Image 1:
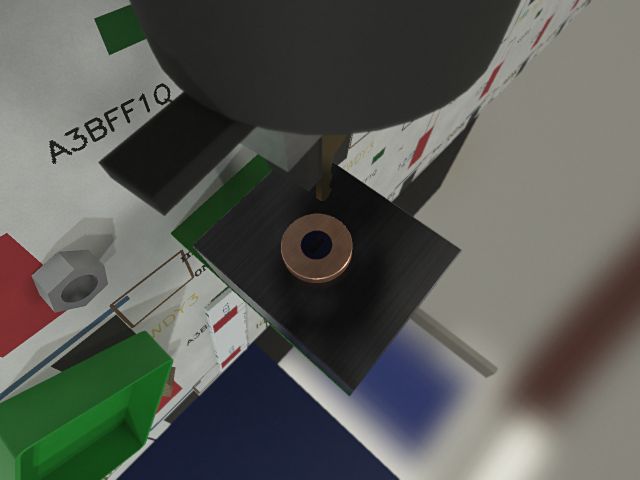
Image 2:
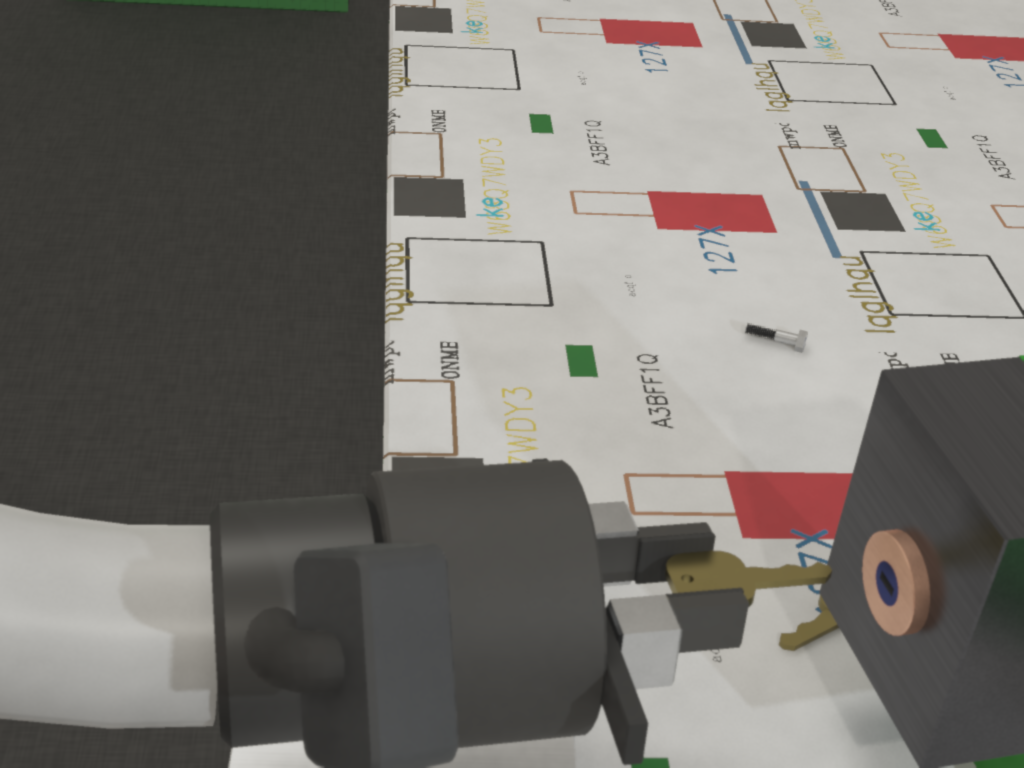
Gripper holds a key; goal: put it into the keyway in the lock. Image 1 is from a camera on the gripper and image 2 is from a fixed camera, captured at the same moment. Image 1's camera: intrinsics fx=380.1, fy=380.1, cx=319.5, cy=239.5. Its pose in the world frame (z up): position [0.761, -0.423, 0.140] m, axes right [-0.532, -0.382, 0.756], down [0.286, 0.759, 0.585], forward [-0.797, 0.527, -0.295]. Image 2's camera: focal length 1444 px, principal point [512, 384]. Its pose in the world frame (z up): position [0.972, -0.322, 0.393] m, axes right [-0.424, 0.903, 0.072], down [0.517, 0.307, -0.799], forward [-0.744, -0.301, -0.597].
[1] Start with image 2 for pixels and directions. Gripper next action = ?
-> Swing the key's tail end 2° down in the image, pivoting on its tip. Roll it 5° clockwise, as seen from its tail end. Move the key 5.9 mm down in the image and 18.1 mm toward the camera. Then slide it straight in.
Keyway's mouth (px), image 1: [316, 244]
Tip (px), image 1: [324, 197]
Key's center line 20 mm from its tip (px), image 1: [324, 169]
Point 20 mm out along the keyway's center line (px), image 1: [314, 224]
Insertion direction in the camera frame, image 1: [0.04, 0.41, 0.91]
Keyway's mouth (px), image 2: [886, 583]
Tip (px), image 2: [830, 571]
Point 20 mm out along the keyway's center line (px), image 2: [826, 591]
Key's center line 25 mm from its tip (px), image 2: [754, 577]
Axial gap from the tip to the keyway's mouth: 9.4 mm
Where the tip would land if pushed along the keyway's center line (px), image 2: [857, 568]
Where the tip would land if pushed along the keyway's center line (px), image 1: [324, 207]
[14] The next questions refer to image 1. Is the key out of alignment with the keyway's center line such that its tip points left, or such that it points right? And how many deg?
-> 2° left
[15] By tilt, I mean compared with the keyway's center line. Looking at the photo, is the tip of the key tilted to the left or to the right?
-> To the left.
